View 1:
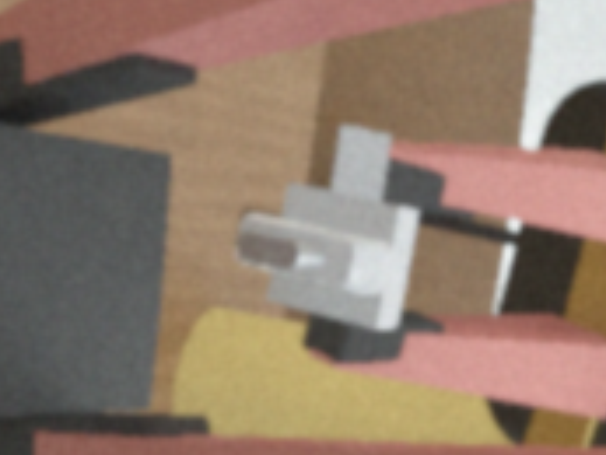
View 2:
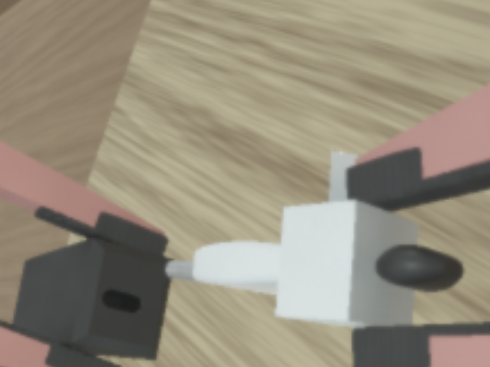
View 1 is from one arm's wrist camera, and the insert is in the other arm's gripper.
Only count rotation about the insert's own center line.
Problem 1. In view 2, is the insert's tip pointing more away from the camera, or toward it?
Away

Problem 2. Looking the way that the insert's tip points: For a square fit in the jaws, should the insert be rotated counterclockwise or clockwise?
Counterclockwise
